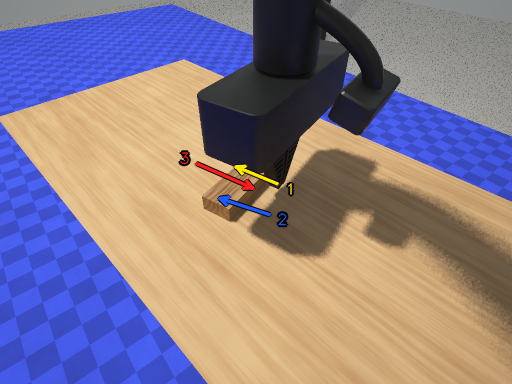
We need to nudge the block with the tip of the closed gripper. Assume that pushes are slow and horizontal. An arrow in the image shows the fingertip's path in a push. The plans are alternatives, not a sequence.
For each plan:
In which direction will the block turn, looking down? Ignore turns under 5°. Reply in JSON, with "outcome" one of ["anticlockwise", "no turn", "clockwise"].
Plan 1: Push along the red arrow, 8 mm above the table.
{"outcome": "clockwise"}
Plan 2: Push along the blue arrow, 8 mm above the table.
{"outcome": "clockwise"}
